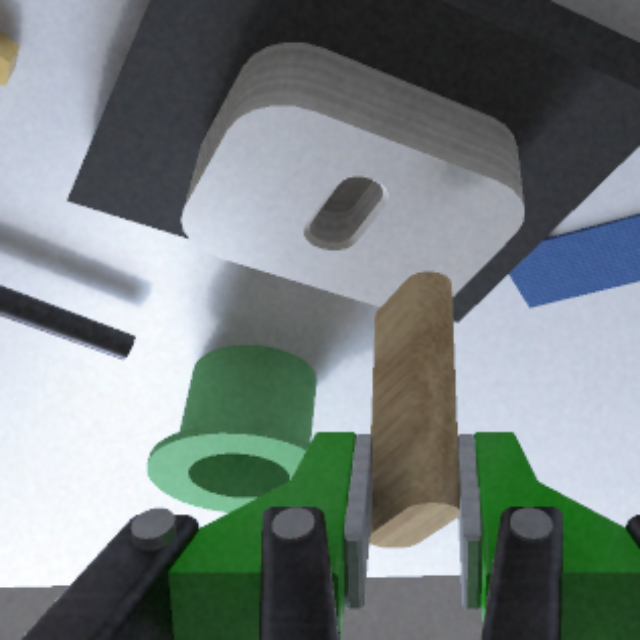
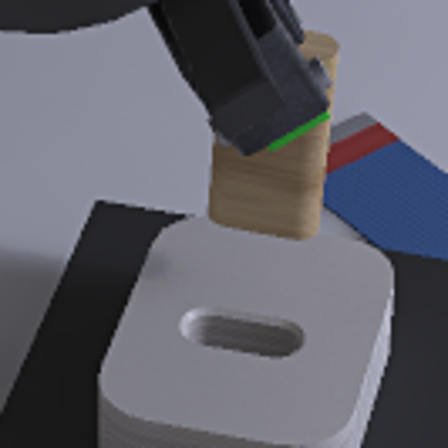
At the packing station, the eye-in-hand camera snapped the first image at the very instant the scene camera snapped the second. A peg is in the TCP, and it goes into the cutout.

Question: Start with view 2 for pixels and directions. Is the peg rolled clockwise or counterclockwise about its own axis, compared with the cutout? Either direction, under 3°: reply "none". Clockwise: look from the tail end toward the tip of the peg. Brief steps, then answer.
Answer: Across its tip, its midline runs from (208, 209) to (317, 230)
Matched to the cutout, that would run from (208, 208) to (317, 230)
So it's rolled about 1° counterclockwise
Answer: none
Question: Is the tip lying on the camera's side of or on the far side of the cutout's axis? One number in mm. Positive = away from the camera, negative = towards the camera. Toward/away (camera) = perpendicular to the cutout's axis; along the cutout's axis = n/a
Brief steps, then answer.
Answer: View 2: tip at (263, 219), cutout at (242, 331)
View 1: tip at (412, 301), cutout at (345, 215)
Let g be the gap along the axis, d the offset away from view 2's camera, and s the offset to the right in view 2
s ≈ 2.4 mm
In view 2 it looks 17.1 mm out along the axis: 0.76 g + 0.65 d = 17.1
In view 1 it looks 11.4 mm across the axis (right is positive): 0.98 d - 0.18 s = 11.4
Solving: g = 12.2 mm, d = 12.1 mm
Answer: 12.1
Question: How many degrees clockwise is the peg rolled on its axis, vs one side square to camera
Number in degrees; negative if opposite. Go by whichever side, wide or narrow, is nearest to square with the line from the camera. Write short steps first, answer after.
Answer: Across its tip, its midline runs from (208, 209) to (317, 230)
Square to the camera, that would run from (207, 214) to (318, 225)
So it's rolled about 9° clockwise
Answer: 9
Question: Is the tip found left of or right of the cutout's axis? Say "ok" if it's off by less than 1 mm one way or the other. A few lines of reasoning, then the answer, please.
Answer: Tip at (263, 219), cutout at (242, 331)
Gap along the axis ≈ 12.2 mm
Pushed straight in, it lands at (260, 281)
Its miss has a component of 15.8 px right
Scale that way ≈ 6.5 px/mm
Offset = 15.8 / 6.5 = 2.4 mm
Answer: Right
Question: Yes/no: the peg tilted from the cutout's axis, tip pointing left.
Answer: Yes
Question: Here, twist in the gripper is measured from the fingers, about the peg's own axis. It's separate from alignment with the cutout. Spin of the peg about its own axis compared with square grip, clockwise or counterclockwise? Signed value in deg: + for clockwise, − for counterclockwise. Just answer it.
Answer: 28
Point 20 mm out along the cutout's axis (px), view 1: (335, 324)
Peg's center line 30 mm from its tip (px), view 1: (412, 506)
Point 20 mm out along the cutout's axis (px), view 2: (246, 227)
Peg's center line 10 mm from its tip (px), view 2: (268, 166)
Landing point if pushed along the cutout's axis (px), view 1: (413, 238)
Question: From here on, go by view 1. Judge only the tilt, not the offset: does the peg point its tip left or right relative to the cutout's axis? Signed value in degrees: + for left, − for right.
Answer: 1
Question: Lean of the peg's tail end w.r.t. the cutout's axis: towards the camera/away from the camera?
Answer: Away
